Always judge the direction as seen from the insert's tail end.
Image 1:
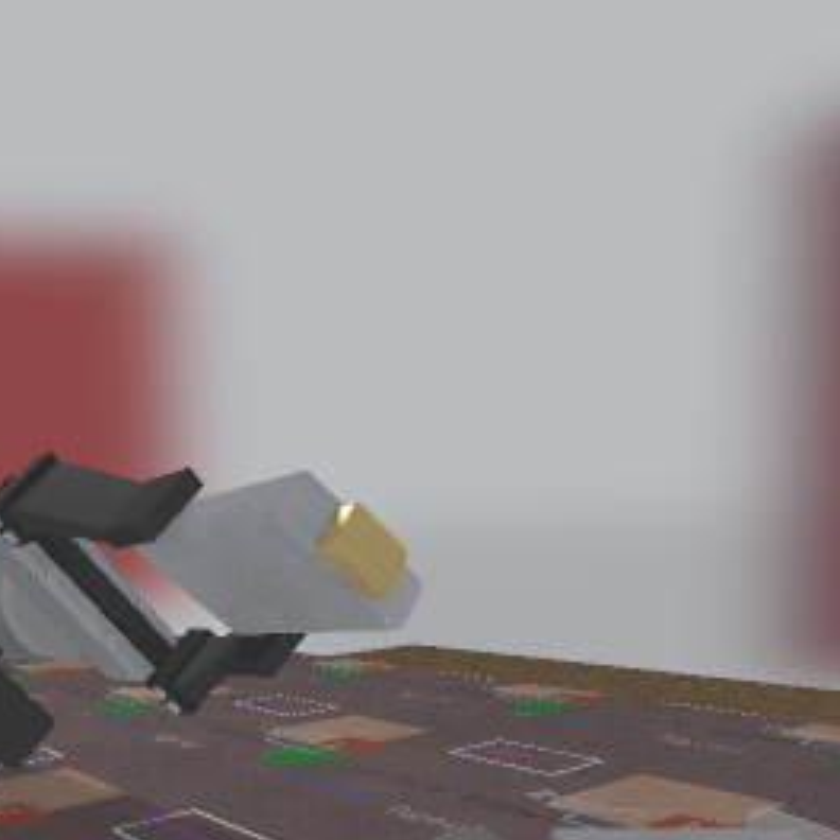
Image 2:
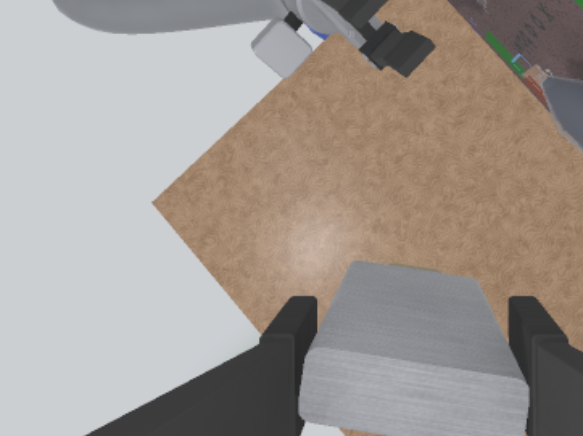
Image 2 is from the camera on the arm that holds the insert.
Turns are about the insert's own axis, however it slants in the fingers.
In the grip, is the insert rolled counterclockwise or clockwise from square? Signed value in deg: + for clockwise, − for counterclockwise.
+9
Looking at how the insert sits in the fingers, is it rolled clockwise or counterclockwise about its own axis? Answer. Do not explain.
Clockwise
